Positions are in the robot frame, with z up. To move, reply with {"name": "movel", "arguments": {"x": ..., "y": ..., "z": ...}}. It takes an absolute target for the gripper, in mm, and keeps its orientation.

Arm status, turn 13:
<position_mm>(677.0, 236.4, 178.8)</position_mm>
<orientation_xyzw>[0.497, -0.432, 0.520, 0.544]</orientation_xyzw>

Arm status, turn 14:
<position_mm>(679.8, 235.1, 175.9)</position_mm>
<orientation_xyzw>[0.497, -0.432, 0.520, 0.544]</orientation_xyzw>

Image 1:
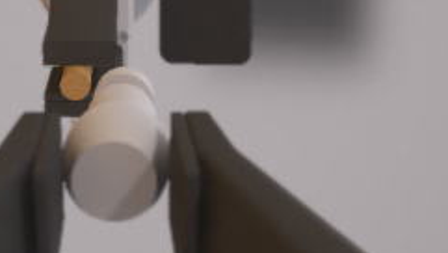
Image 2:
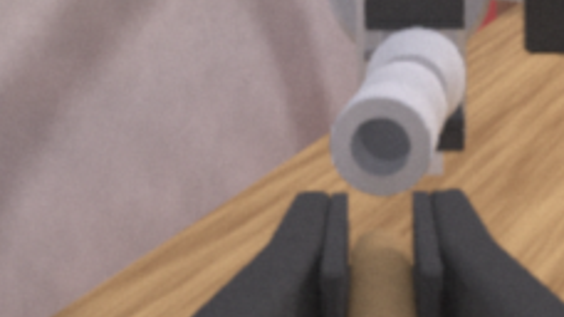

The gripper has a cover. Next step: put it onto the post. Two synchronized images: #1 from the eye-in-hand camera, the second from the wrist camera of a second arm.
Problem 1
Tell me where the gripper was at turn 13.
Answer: (677.0, 236.4, 178.8)

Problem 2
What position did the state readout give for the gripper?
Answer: (679.8, 235.1, 175.9)

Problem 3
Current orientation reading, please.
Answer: [0.497, -0.432, 0.520, 0.544]
